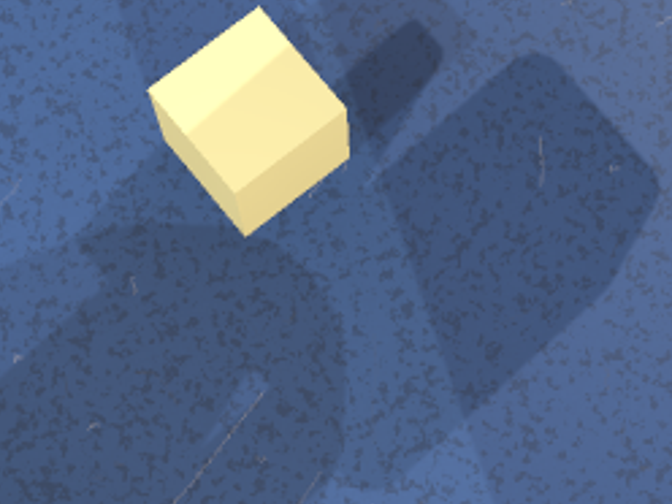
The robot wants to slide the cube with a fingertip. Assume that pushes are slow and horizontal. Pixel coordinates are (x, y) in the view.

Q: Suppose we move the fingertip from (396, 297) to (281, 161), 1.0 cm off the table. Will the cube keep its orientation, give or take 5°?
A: Yes.
